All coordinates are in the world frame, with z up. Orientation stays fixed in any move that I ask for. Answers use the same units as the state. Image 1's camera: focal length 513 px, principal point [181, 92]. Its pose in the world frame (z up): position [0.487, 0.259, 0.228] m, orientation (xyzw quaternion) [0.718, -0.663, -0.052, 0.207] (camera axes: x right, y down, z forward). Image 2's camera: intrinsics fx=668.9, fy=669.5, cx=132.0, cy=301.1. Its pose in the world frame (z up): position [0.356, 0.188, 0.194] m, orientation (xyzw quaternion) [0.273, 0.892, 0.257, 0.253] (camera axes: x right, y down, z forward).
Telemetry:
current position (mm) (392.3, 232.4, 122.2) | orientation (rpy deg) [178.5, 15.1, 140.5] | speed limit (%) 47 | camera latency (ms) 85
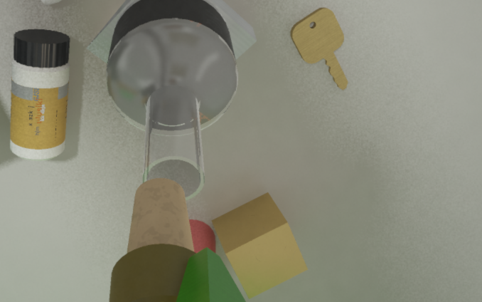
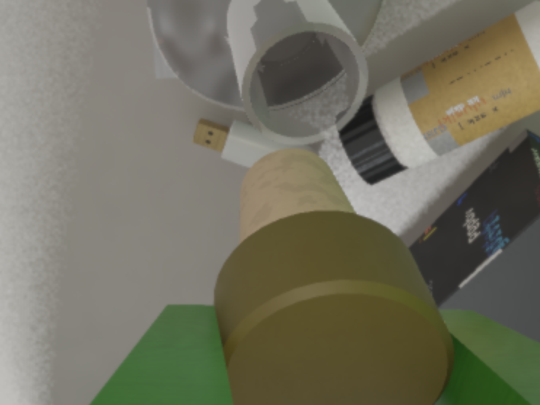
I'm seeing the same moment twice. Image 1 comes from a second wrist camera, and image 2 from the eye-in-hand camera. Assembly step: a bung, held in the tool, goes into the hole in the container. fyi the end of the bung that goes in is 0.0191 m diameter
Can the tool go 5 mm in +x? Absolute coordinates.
(397.3, 232.4, 122.2)
